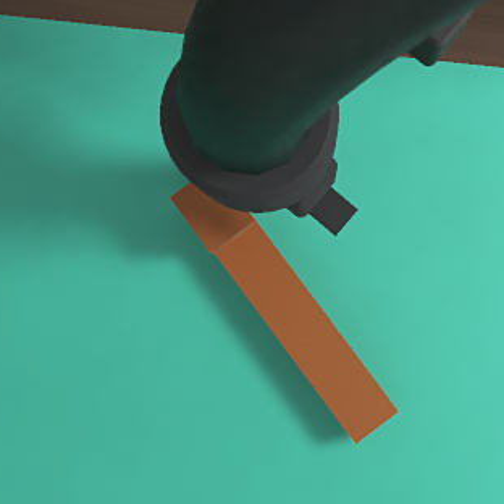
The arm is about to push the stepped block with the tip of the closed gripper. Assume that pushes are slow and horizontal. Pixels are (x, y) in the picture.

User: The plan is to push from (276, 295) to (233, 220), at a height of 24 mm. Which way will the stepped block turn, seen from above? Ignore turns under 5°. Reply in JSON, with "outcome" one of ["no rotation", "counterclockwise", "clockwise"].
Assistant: {"outcome": "no rotation"}

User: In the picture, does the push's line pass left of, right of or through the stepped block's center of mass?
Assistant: Through it

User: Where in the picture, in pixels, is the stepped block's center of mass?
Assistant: (271, 285)

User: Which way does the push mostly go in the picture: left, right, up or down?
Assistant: up
